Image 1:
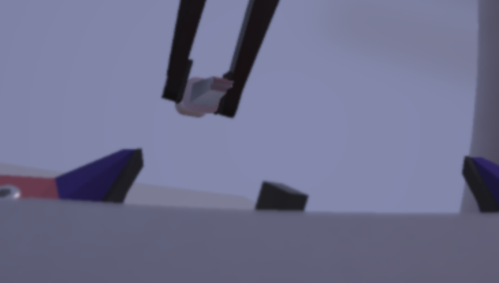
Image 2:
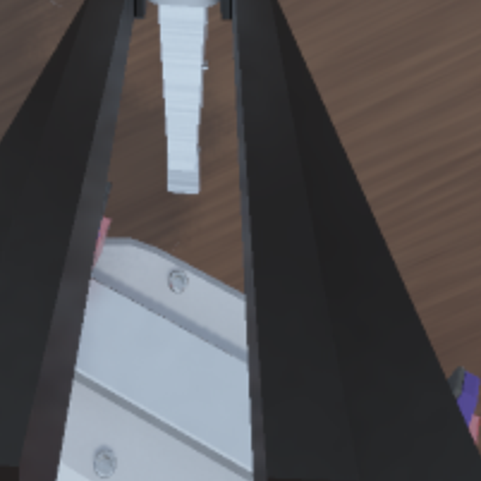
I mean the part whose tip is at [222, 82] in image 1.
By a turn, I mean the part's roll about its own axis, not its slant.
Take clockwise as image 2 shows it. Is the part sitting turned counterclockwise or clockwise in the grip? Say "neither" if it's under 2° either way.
clockwise
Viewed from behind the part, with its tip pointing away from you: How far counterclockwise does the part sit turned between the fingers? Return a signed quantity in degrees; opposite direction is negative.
-7
